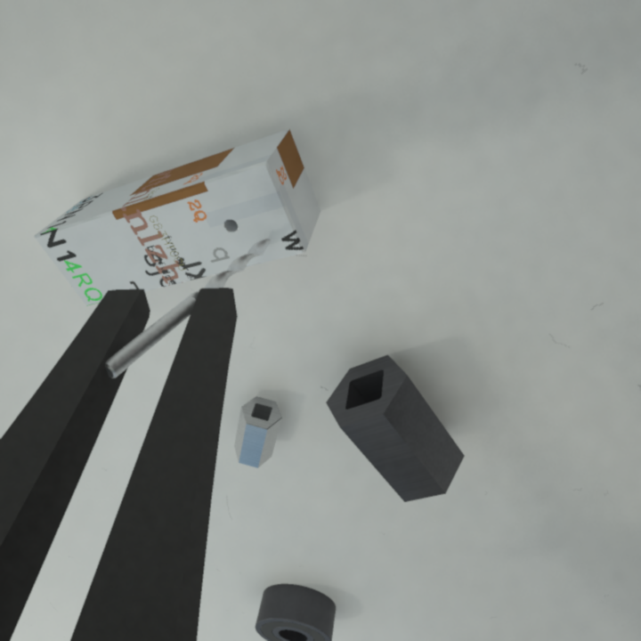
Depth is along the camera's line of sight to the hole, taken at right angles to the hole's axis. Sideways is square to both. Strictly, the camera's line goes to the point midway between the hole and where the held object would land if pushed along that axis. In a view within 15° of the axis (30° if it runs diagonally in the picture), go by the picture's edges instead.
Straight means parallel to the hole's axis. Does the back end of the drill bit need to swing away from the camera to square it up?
No
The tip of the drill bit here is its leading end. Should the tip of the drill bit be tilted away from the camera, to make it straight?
Yes
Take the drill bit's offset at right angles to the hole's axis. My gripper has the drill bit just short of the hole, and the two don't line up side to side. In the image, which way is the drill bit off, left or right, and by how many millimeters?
Right, 9.0 mm
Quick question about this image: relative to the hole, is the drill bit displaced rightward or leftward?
It's displaced rightward.
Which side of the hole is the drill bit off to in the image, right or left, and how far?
Right, 9.0 mm
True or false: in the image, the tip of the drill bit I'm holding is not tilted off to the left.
True
